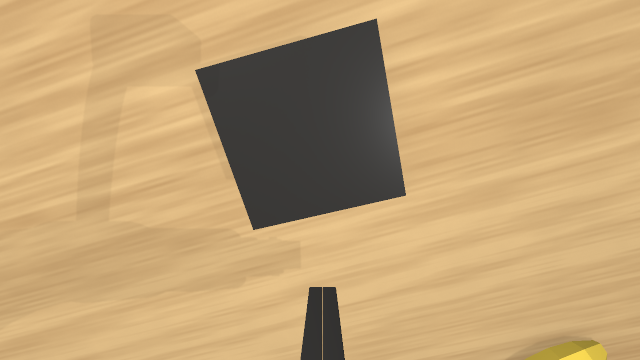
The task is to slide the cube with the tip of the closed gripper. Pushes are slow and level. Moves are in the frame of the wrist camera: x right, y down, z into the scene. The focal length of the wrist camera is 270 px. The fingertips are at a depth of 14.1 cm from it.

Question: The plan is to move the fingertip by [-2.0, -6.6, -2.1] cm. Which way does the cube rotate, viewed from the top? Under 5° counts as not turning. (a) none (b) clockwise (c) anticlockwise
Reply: b

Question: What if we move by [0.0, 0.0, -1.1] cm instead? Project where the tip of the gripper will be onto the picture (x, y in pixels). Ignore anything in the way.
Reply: [322, 314]

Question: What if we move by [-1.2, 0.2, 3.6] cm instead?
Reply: [304, 281]

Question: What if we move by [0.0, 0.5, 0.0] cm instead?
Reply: [322, 313]

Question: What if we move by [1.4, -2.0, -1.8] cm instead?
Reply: [354, 276]

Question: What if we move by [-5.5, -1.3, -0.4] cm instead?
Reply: [215, 282]

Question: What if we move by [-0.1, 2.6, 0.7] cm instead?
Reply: [320, 345]
